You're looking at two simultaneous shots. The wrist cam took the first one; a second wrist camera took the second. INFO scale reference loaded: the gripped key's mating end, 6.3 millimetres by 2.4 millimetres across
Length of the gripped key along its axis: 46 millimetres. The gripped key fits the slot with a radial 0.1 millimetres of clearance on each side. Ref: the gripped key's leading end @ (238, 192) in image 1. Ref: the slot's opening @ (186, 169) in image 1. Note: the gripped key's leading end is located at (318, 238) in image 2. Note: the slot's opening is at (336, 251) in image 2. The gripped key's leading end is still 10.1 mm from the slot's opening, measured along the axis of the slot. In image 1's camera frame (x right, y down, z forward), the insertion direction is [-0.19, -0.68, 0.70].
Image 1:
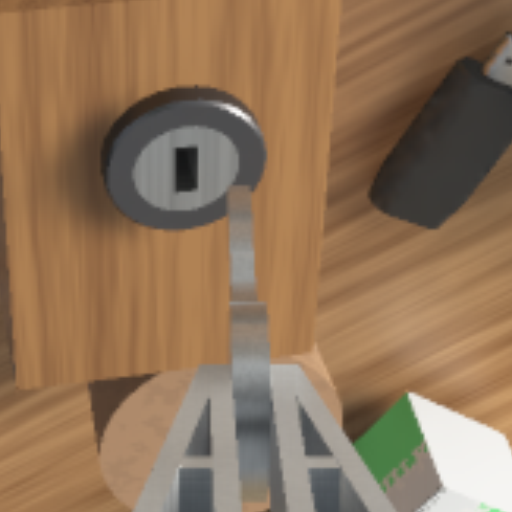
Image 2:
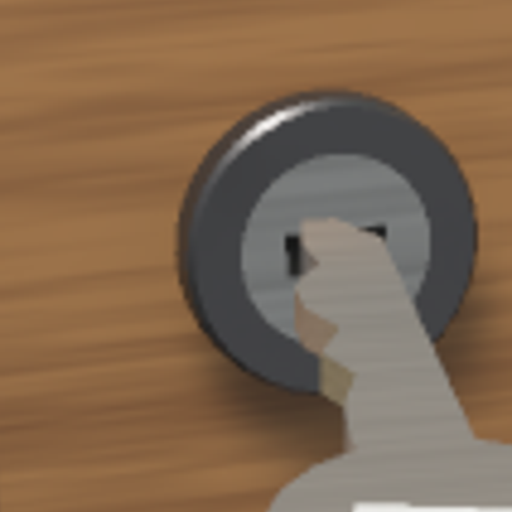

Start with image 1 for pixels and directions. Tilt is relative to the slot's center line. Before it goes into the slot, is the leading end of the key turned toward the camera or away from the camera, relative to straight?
away

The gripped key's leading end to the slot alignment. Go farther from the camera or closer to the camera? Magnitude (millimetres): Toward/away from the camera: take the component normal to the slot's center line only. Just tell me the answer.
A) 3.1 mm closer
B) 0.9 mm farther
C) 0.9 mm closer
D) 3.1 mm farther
D

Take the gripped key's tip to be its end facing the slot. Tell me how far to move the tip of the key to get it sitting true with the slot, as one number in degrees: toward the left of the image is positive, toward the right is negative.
8.8°

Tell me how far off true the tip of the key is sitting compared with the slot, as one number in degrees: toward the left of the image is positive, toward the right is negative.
-8.8°

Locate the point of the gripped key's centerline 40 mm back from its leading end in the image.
(248, 425)

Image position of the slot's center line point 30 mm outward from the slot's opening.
(241, 348)

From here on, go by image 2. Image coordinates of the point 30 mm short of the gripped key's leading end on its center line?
(428, 497)

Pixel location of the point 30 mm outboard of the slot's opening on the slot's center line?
(505, 391)

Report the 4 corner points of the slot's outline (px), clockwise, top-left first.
(285, 235), (386, 224), (387, 266), (286, 277)

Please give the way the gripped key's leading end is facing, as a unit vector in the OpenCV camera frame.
[-0.23, -0.52, 0.82]

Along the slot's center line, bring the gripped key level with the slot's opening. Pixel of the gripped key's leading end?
(269, 197)

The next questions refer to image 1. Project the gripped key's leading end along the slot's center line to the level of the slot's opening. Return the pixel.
(219, 136)

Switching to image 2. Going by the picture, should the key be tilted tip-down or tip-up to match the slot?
tip-down

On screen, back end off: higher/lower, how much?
Lower, 10.9°
